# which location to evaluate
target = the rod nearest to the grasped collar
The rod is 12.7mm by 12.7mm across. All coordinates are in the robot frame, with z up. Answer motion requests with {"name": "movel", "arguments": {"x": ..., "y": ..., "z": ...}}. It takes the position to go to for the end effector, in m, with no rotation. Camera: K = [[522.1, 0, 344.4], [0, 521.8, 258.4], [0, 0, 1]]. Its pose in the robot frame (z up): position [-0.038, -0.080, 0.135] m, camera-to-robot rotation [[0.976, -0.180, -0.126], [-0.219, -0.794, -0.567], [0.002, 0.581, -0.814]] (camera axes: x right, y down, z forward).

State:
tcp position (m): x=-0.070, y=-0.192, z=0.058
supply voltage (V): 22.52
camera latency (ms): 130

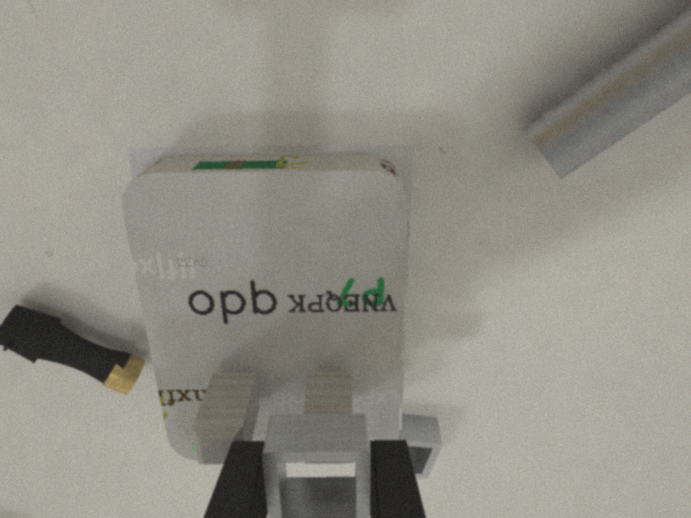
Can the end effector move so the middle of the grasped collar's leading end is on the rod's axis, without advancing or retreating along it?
{"name": "movel", "arguments": {"x": -0.068, "y": -0.193, "z": 0.058}}
